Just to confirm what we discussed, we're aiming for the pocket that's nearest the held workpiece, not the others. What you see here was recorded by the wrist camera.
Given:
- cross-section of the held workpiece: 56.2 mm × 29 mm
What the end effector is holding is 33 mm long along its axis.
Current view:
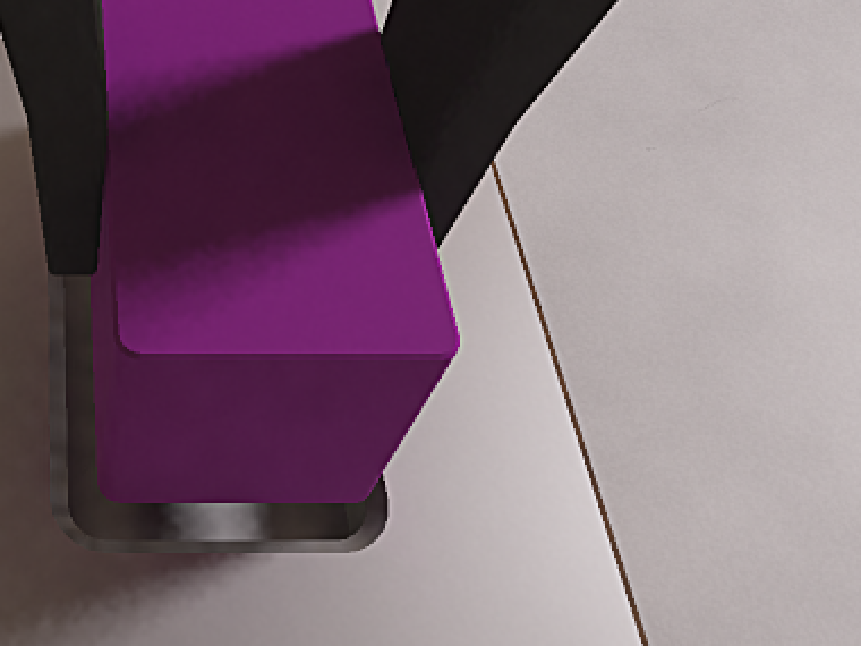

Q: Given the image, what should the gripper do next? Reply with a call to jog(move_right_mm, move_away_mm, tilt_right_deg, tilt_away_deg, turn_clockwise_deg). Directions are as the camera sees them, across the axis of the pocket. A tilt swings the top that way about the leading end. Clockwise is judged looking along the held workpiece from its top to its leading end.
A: jog(-1.1, -1.0, 0, 0, 0)
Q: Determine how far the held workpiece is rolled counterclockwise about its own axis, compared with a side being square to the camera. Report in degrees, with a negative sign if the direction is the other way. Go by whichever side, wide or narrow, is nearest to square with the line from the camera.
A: 16
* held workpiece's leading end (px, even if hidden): (210, 275)
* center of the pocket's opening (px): (197, 290)
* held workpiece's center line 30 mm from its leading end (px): (246, 116)
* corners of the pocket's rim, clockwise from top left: (60, 104), (295, 103), (376, 534), (69, 533)
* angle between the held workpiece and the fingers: 1°
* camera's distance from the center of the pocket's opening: 14.0 cm
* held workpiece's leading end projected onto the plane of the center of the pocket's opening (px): (207, 285)
